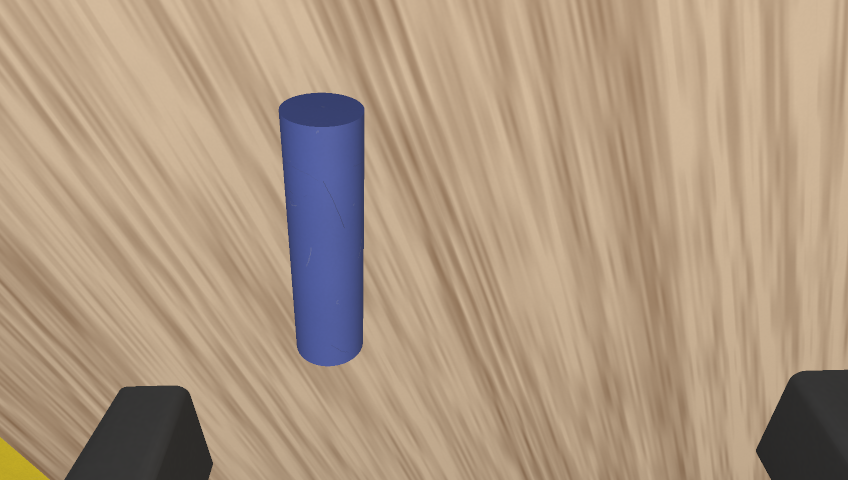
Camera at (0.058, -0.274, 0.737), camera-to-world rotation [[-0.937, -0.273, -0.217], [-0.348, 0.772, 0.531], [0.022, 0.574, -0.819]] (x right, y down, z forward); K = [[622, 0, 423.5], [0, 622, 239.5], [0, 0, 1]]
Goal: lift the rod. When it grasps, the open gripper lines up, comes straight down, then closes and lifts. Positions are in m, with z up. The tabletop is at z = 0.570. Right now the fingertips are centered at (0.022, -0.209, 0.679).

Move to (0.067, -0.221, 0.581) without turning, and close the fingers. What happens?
The fingers miss it, and close on air.

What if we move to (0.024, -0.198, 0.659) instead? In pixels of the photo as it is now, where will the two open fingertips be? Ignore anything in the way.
(214, 373) and (674, 362)

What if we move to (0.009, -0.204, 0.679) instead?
(287, 467) and (823, 454)
